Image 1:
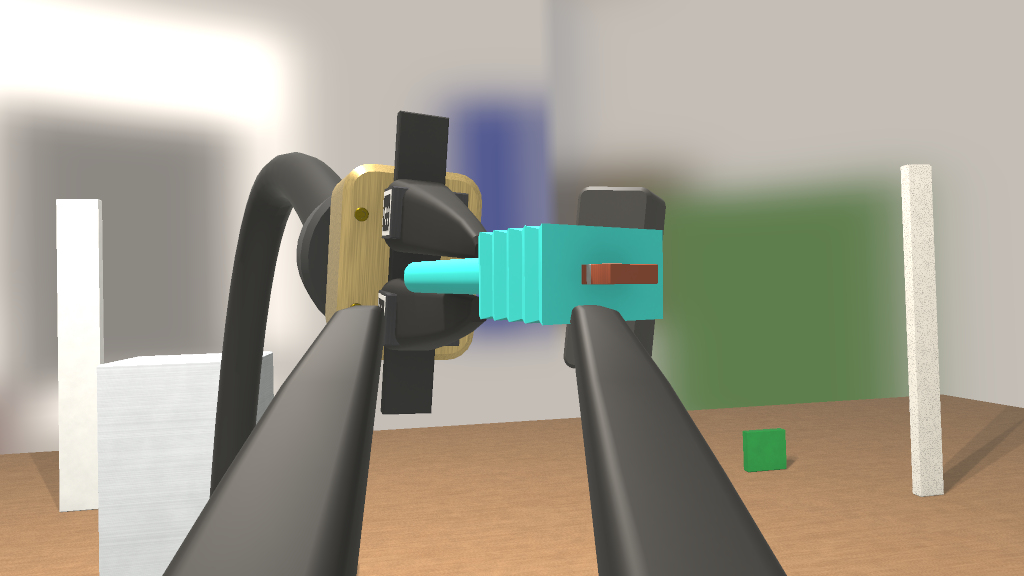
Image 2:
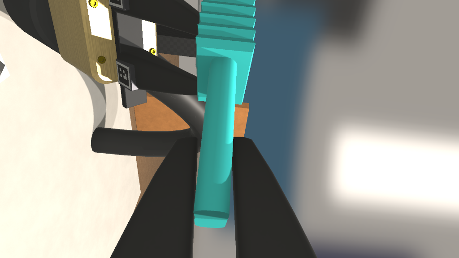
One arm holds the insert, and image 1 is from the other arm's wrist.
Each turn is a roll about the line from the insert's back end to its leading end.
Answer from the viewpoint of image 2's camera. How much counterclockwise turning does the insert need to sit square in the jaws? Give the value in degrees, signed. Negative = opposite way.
2
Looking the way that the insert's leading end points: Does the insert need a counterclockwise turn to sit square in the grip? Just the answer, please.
yes
